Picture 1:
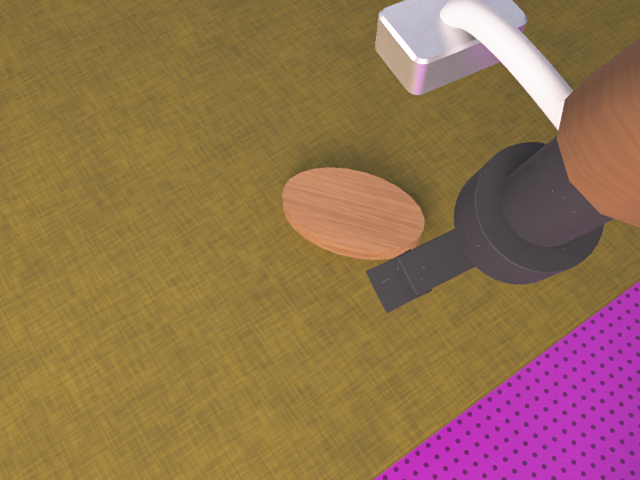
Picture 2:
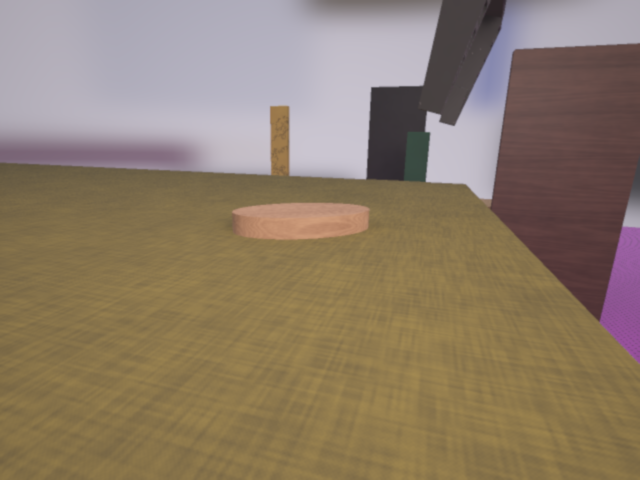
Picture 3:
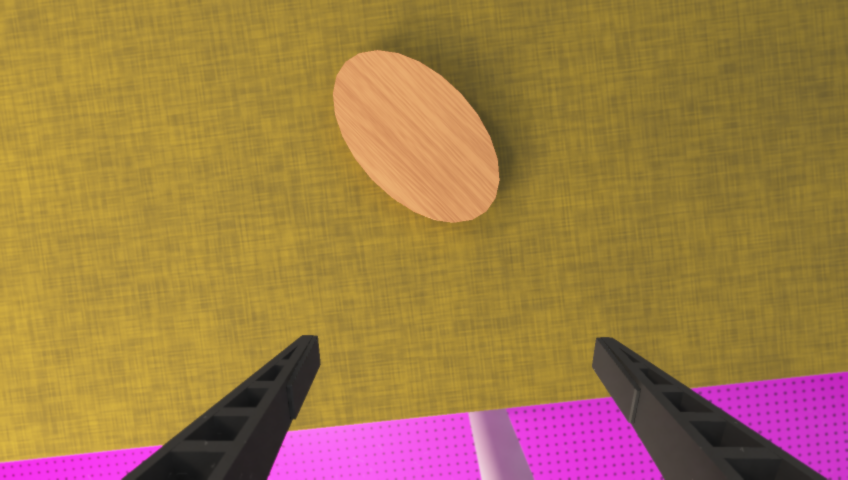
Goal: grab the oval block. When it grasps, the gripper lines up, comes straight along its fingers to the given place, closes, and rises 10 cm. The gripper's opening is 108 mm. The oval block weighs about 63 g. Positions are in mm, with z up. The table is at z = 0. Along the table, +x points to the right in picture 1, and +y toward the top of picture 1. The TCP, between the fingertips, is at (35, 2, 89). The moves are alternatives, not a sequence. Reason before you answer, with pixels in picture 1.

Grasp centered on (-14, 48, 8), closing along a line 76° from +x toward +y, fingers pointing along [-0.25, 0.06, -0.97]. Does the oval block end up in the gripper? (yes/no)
Open fingertips: (357, 313) and (384, 193)
Their height above the table: 8 mm
Way in: a finger hits the oval block at (397, 186).
Answer: no

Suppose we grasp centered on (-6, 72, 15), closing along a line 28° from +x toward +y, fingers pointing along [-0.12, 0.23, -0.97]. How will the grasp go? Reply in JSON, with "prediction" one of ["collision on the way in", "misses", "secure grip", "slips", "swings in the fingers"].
Open fingertips: (322, 248) and (439, 193)
Their height above the table: 15 mm
Way in: clear.
The fingers overlap it by 3 mm from their tips.
They meet a corner or a slope.
That's too steep for friction to hold.
Answer: {"prediction": "slips"}

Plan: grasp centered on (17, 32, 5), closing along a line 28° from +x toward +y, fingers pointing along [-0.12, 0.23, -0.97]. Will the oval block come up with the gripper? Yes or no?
Open fingertips: (351, 300) and (469, 242)
Their height above the table: 5 mm
Way in: clear.
Between the pads: nothing. They close 10 mm to the side of it.
Answer: No

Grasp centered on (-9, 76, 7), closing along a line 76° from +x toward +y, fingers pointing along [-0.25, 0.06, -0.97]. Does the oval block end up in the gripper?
Open fingertips: (362, 279) and (389, 165)
Their height above the table: 7 mm
Way in: clear.
The fingers overlap it by 11 mm from their tips.
Width at the pads: 67 mm
Once gripped, the pads press on it about 10° from head-on.
Weight: about 63 g
Center of mass: (352, 212)
The pads can hold that.
Answer: Yes.

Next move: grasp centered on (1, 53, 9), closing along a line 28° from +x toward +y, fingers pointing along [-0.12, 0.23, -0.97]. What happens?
Open fingertips: (331, 273) and (448, 217)
Their height above the table: 9 mm
Way in: clear.
The fingers overlap it by 10 mm from their tips.
They meet a corner or a slope.
That's too steep for friction to hold.
Answer: It slips out as the fingers close.
